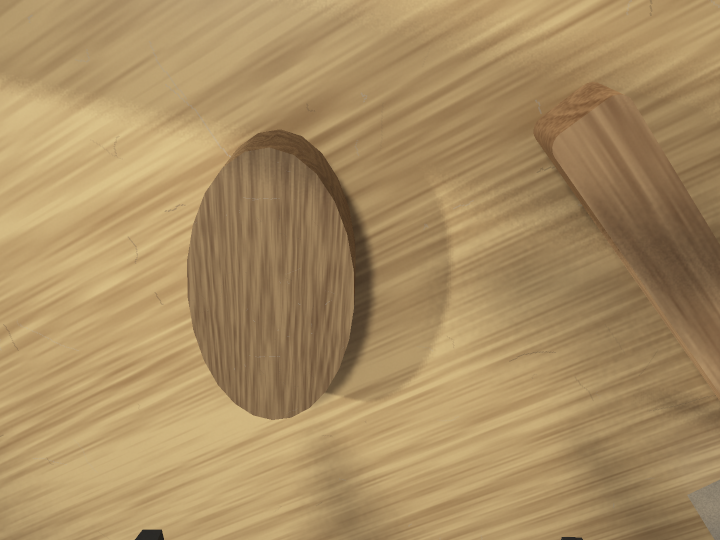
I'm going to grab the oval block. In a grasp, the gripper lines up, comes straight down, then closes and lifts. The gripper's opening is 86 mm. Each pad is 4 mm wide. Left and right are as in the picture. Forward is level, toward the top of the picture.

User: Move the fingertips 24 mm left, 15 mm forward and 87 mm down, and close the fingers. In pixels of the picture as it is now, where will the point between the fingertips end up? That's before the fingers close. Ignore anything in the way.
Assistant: (293, 283)

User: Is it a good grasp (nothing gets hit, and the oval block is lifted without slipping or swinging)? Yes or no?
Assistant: Yes
